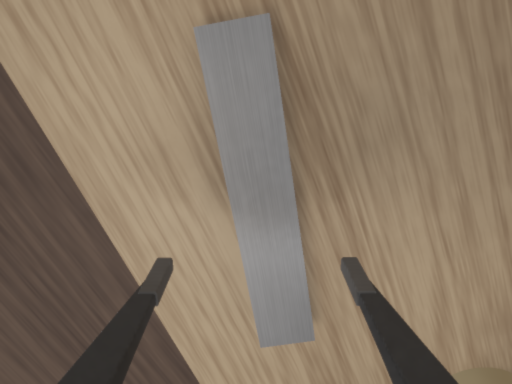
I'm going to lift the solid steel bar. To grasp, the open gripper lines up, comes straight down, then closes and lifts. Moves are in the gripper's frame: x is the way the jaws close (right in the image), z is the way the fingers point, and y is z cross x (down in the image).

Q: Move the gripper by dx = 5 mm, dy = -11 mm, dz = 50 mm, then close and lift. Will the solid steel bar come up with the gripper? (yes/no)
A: yes

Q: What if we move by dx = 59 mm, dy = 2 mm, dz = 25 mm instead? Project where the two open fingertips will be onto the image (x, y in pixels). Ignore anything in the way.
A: (286, 244) and (432, 243)
